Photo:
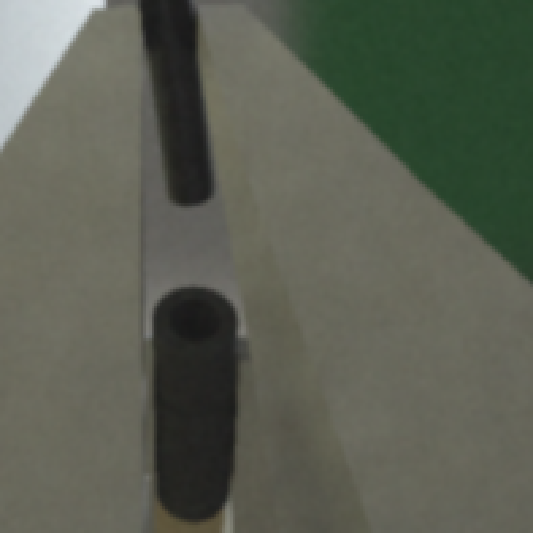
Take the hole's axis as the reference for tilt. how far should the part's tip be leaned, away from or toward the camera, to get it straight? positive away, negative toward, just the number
+2.8°
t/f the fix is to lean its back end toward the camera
true
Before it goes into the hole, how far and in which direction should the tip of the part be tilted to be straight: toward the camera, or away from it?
2.8° away from the camera
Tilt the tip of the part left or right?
Left
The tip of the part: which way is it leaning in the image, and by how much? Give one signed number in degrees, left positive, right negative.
-6.3°
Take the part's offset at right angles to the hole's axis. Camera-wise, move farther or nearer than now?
Farther
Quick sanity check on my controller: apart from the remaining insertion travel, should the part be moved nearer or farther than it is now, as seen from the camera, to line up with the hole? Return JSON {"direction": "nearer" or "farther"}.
{"direction": "farther"}
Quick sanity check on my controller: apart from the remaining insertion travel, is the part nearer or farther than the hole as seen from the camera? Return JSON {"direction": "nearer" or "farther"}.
{"direction": "nearer"}
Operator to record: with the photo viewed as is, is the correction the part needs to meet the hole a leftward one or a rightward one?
Rightward
